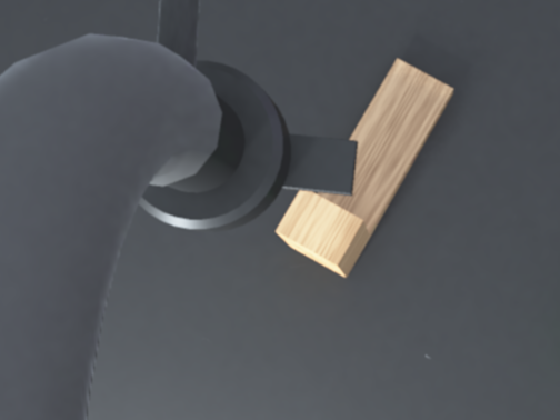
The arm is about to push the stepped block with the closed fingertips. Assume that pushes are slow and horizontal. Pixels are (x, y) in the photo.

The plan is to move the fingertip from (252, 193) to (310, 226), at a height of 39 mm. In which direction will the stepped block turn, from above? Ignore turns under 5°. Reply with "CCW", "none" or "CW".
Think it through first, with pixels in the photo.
In the photo, it goes mostly right.
The center of mass is at (349, 198). Projected to the push's height, it's at (346, 192).
The push's line passes below the center of mass.
Pushing right, below the center of mass, turns it counterclockwise.
Answer: CCW
